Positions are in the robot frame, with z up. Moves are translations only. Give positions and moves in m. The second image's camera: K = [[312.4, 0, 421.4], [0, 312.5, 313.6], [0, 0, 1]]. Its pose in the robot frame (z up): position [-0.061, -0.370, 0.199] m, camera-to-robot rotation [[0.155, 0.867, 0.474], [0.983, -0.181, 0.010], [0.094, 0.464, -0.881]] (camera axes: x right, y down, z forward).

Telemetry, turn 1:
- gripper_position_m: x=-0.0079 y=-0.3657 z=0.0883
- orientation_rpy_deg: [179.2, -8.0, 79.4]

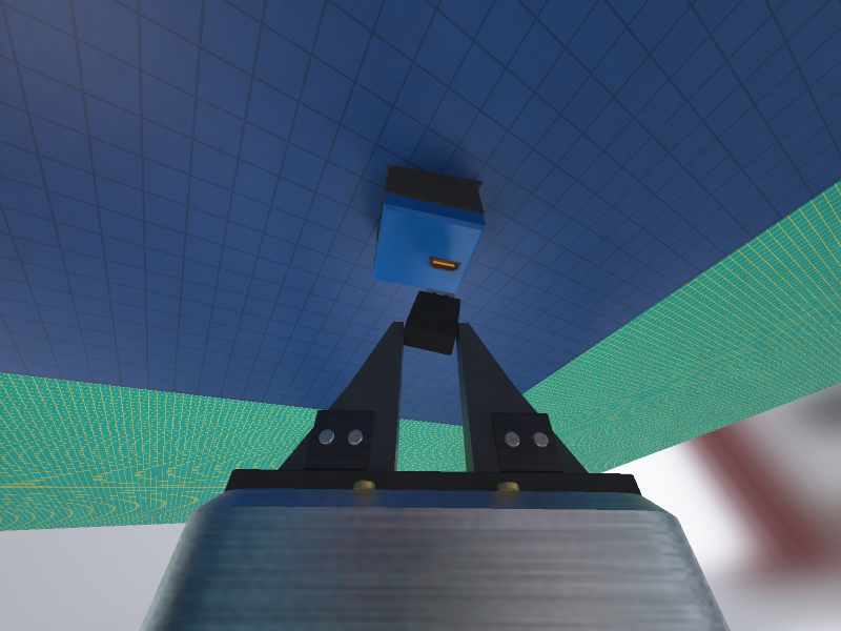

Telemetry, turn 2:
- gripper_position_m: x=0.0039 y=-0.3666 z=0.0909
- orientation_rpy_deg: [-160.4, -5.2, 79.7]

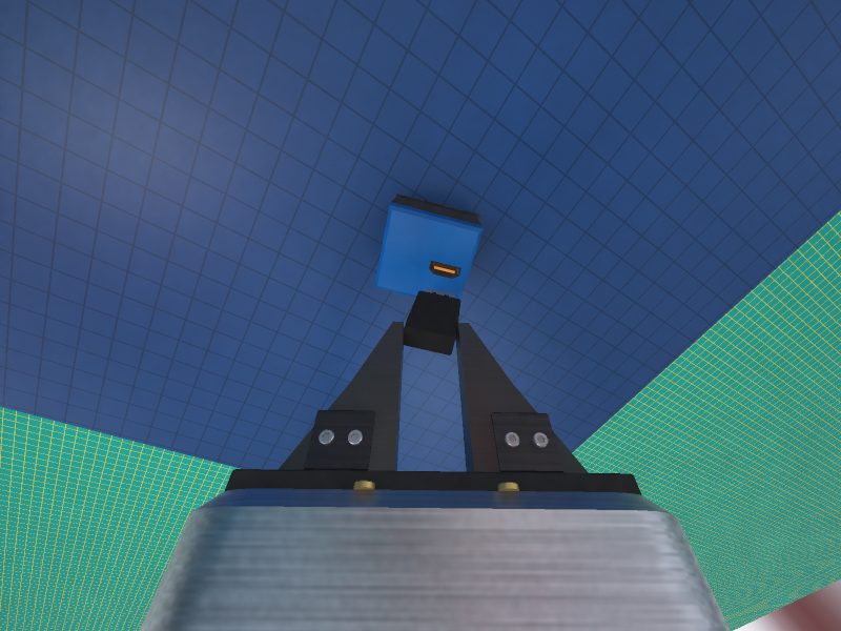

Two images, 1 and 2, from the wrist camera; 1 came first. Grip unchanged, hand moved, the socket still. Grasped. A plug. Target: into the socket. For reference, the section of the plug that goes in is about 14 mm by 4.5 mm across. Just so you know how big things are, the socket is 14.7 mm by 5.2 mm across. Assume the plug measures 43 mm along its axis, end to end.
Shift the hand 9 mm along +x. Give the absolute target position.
x=0.0129 y=-0.3666 z=0.0909
